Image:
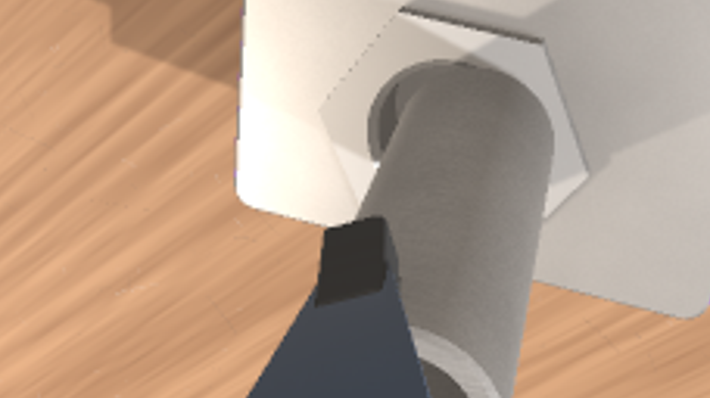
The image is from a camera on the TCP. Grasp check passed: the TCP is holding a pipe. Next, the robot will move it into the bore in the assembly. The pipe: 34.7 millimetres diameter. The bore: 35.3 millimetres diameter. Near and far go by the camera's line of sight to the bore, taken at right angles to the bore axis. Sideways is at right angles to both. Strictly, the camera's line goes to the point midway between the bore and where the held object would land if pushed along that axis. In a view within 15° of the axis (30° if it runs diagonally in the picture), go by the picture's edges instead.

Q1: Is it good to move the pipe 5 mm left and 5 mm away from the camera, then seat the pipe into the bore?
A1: Not yet. Swing the pipe's back end 4.1 degrees left and 5.4 degrees away from the camera, pivoting on its leading end. Then make that move, and push it straight in.
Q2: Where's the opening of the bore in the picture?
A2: [450, 143]
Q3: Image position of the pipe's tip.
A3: [475, 142]
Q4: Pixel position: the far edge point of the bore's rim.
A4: [419, 202]
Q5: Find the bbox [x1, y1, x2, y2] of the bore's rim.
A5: [375, 68, 528, 212]
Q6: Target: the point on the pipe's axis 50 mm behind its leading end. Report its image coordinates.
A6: [443, 246]
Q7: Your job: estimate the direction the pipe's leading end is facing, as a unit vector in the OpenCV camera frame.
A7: [0.15, -0.52, 0.84]
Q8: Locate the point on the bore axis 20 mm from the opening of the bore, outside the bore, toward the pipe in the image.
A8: [428, 183]
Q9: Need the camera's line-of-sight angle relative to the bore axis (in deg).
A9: 29.1 degrees
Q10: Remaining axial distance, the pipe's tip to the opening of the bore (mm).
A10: 3 mm
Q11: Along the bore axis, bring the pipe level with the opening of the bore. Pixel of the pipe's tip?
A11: [478, 137]
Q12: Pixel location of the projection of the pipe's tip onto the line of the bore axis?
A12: [447, 148]
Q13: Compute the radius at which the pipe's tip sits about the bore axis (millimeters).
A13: 7 mm
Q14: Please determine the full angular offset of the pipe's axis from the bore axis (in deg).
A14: 6.8 degrees
